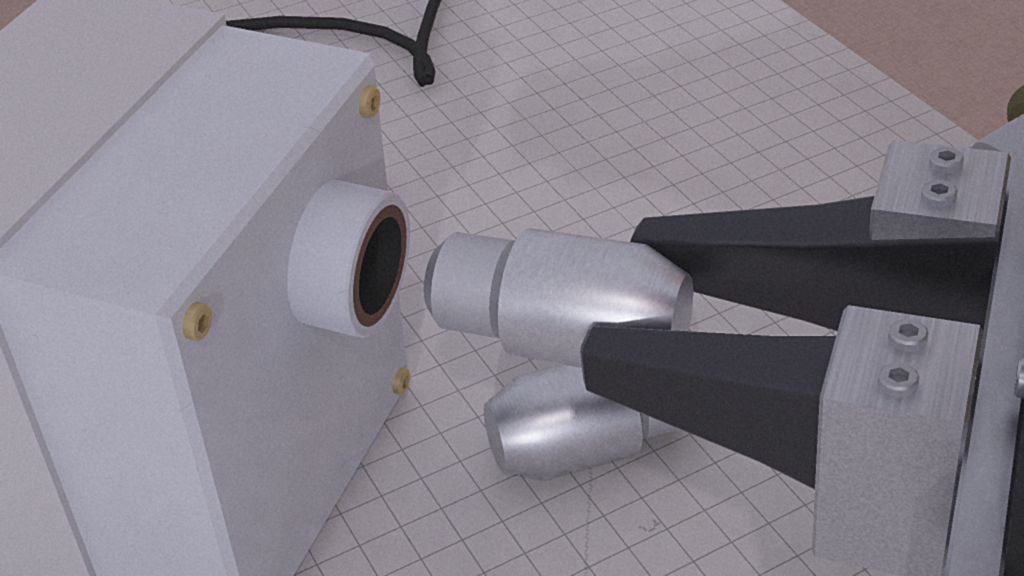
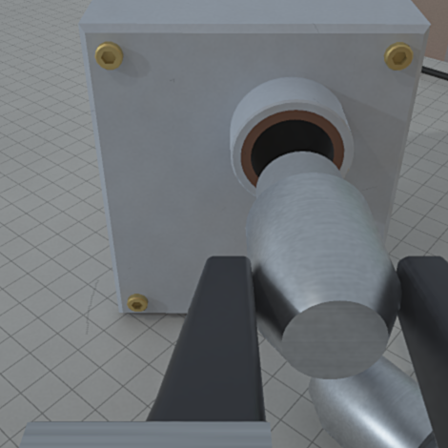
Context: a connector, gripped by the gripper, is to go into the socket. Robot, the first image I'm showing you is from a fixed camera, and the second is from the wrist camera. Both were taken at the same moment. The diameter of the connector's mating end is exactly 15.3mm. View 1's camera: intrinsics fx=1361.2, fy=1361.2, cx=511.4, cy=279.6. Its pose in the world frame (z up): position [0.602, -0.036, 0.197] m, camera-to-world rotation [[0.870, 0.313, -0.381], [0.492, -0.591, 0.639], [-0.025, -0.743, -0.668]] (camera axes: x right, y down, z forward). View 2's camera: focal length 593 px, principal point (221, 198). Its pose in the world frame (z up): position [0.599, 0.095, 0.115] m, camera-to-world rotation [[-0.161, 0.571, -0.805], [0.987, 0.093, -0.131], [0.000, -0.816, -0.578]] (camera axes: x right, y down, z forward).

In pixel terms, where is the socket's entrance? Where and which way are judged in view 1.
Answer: (380, 265)
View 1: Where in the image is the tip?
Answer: (437, 278)
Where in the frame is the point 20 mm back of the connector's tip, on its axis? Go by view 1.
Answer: (559, 297)
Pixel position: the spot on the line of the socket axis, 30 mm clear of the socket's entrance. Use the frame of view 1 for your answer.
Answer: (560, 308)
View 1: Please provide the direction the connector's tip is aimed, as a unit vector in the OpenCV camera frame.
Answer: [-0.93, -0.15, 0.33]
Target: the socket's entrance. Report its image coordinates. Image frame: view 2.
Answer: (292, 156)
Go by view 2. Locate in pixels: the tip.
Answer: (298, 184)
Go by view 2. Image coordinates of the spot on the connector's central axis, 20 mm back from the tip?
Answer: (313, 250)
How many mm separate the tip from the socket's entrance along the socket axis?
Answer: 10 mm
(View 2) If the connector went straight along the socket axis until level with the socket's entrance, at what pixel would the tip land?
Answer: (293, 156)
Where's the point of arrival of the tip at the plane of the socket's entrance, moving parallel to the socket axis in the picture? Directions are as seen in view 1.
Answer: (381, 265)
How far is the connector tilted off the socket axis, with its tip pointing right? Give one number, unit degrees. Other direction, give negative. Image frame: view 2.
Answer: -1.5
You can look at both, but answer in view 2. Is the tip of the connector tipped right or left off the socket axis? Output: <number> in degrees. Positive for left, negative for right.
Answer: 1.5
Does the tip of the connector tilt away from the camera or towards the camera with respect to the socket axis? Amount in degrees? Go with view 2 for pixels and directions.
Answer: 5.0° away
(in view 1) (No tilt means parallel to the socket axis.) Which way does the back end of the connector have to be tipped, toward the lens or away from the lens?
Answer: Away from the lens
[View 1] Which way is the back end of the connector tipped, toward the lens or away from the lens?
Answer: Toward the lens
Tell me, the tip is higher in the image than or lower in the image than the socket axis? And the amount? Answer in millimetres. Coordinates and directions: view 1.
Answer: 0 mm
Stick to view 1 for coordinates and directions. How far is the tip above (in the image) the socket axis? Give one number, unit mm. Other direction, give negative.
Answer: 0
